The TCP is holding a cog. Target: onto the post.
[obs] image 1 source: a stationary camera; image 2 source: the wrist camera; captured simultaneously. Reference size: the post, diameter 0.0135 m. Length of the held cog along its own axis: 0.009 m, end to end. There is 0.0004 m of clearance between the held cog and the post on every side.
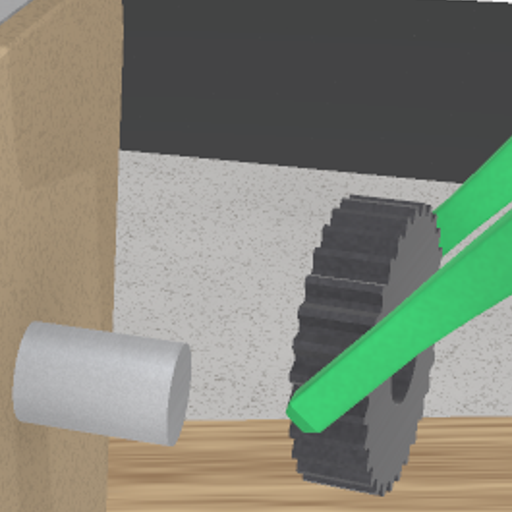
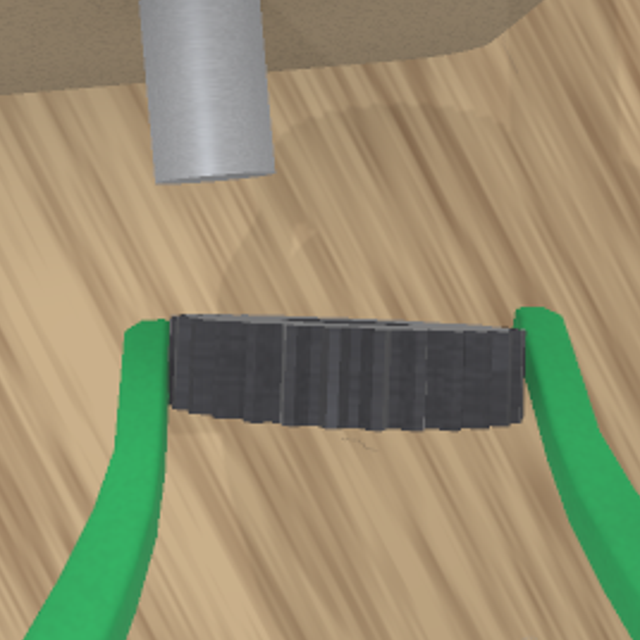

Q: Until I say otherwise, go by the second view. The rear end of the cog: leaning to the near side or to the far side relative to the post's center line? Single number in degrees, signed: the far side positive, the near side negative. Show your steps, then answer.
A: Leading end at (346, 322)
10 mm back along its center line: (342, 415)
If it were straight, that would be at (354, 414)
The difference has a component of 0.7 px to the near side
At about 1.52 px/mm, that's 0.7 / 1.52 = 0.5 mm
Its rear end leans asin(0.5 / 10) = 3° that way, so its leading end points to the far side
So: -3
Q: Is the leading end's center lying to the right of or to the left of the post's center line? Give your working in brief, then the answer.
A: Leading end at (346, 322), post at (215, 178)
Gap along the axis ≈ 17.0 mm
Pushed straight on, it lands at (332, 165)
Its miss has a component of 117.4 px right
Scale that way ≈ 9.11 px/mm
Offset = 117.4 / 9.11 = 12.9 mm
So: Right
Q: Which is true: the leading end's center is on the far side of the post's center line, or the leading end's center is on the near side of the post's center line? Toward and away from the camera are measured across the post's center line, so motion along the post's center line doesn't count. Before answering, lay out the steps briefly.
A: The second view: leading end at (346, 322), post at (215, 178)
The first view: leading end at (333, 338), post at (179, 394)
Let g be the gap along the axis, d the offset away from the second view's camera, and s the offset to the right in the second view
s ≈ 12.9 mm
In the second view it looks 16.7 mm out along the axis: 1.0 g + 0.05 d = 16.7
In the first view it looks -10.3 mm across the axis (down is positive): 0.88 d - 0.47 s = -10.3
Solving: g = 16.9 mm, d = -4.8 mm
So: Near side
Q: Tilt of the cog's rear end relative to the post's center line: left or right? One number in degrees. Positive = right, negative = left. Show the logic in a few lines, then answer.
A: Leading end at (346, 322)
10 mm back along its center line: (342, 415)
If it were straight, that would be at (354, 414)
The difference has a component of 12.1 px left
At about 9.31 px/mm, that's 12.1 / 9.31 = 1.3 mm
Its rear end leans asin(1.3 / 10) = 7° that way, so its leading end points right
So: -7
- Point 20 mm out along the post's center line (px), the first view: (338, 419)
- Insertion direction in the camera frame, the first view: [-0.92, -0.13, 0.37]
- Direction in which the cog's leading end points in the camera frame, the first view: [-0.86, -0.14, 0.49]
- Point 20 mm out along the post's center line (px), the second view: (231, 356)
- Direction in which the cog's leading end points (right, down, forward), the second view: [0.04, -1.00, 0.05]
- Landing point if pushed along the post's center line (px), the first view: (203, 320)
